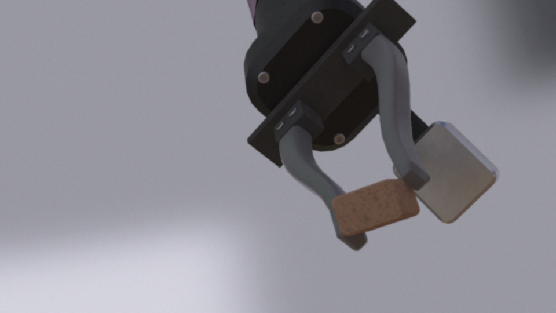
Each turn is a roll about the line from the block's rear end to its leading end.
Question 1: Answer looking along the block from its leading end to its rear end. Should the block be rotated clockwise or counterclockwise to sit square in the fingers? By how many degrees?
Counterclockwise, 25 degrees

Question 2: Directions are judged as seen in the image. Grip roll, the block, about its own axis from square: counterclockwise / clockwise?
Clockwise

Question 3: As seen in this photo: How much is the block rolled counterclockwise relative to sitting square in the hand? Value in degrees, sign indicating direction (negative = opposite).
-25

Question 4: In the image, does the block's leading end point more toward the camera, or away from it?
Toward
